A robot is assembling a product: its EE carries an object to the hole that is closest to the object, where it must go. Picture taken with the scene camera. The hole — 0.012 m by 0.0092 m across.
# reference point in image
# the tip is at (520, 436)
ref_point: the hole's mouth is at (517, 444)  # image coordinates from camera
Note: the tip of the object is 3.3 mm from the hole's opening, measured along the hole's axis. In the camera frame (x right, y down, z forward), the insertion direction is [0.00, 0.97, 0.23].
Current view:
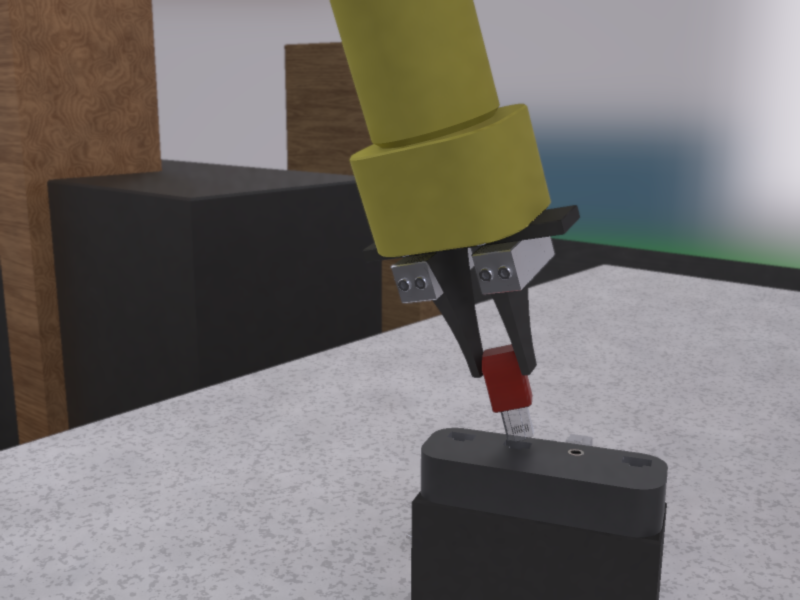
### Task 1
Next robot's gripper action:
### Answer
Swing the object's rear end 15° to the right, pivoting on its tip. Turn it 10° clockwise, as seen from its rear end. Shift the object 1.3 mm to the left and 1.0 mm nearer to the camera. Then guide it straight in.
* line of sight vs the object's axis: 70°
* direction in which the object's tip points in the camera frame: [0.25, 0.95, 0.17]
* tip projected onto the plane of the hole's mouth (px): (520, 443)
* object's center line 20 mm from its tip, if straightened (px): (522, 393)
